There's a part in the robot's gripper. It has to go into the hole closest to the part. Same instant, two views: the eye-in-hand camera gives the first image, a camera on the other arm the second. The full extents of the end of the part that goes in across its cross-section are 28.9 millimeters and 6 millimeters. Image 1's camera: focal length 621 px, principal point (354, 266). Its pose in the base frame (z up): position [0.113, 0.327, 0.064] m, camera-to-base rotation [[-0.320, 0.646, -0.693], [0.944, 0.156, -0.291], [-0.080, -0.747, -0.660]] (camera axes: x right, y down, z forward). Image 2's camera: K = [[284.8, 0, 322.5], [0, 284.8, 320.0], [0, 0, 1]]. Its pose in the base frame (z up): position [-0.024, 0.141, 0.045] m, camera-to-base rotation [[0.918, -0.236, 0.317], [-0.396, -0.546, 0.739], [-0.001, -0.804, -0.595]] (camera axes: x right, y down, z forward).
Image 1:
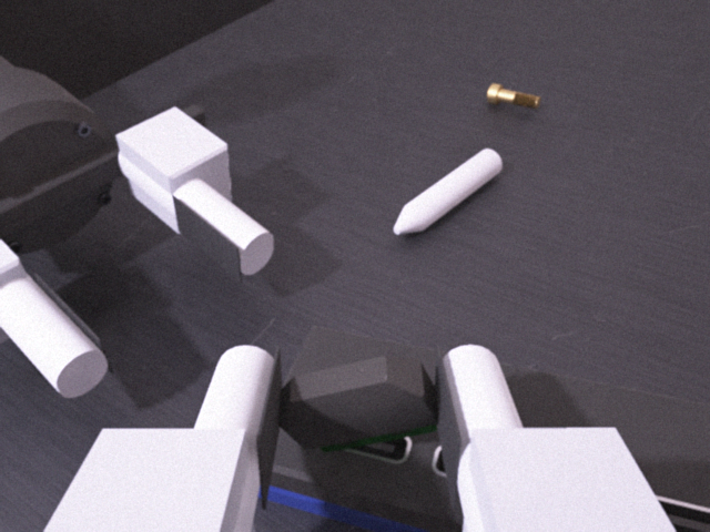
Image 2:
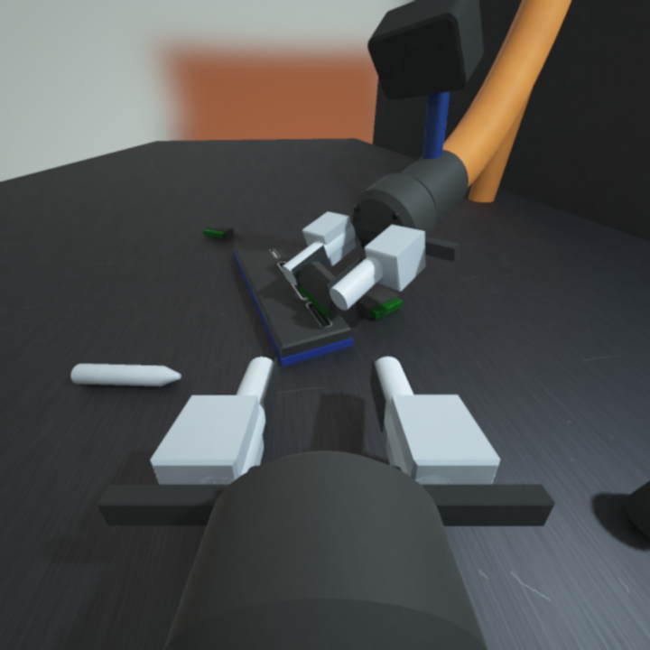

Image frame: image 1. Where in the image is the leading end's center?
(378, 430)

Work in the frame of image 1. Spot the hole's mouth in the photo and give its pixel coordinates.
(347, 435)

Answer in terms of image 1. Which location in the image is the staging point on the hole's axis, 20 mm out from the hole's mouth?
(339, 384)

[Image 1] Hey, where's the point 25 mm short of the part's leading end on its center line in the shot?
(338, 380)

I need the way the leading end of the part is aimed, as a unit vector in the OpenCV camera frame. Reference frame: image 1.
[0.36, 0.60, 0.71]

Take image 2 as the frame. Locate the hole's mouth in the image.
(318, 314)

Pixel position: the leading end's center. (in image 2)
(314, 301)

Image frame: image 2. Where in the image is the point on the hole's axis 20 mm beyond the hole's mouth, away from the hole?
(318, 288)

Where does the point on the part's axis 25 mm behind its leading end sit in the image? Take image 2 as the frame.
(324, 272)

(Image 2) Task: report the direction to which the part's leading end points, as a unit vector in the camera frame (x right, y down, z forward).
[-0.29, 0.69, 0.66]

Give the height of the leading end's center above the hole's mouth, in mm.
5 mm

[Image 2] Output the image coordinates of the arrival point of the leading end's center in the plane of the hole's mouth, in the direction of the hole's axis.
(314, 307)

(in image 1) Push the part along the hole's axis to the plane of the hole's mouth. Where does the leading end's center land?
(379, 443)

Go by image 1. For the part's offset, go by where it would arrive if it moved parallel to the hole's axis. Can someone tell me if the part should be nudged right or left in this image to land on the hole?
It should be nudged left.

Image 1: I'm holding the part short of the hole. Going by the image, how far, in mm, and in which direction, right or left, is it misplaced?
7 mm, right

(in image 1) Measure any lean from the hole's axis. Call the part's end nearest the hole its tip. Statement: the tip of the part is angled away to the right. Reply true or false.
true

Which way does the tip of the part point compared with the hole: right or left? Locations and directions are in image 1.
Right

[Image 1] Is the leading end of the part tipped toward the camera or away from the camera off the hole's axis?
away

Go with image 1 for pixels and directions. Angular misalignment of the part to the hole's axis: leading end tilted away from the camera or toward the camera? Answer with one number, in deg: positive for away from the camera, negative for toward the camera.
6

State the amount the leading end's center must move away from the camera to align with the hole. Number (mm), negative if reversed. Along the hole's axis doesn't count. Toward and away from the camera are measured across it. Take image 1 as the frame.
3

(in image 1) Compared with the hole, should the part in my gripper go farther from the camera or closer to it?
It should go farther from the camera.

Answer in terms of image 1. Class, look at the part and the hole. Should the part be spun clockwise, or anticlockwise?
clockwise

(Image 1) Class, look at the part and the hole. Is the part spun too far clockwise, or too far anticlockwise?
anticlockwise
